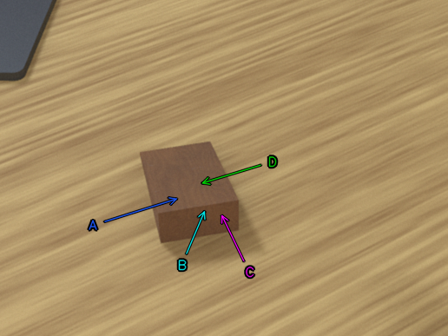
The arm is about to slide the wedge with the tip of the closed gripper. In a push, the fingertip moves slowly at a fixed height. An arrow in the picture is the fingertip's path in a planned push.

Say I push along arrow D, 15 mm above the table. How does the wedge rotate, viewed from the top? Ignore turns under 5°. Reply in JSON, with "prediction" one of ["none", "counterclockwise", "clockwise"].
{"prediction": "none"}
